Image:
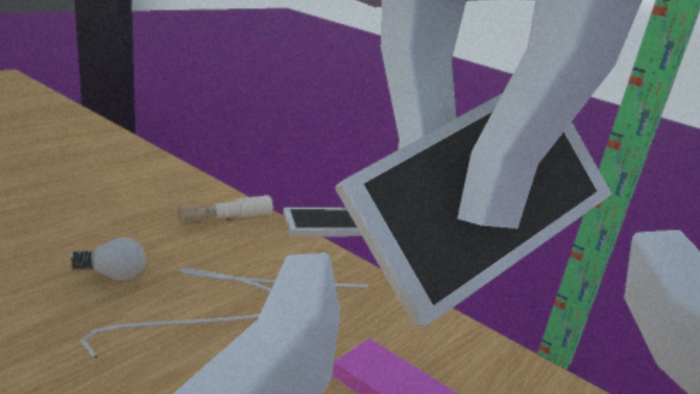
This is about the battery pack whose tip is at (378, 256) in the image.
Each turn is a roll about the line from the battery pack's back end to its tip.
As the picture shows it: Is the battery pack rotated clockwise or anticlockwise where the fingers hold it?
Anticlockwise

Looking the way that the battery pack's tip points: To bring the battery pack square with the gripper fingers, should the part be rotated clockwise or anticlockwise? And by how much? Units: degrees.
29.0° anticlockwise

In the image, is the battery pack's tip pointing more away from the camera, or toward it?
Toward
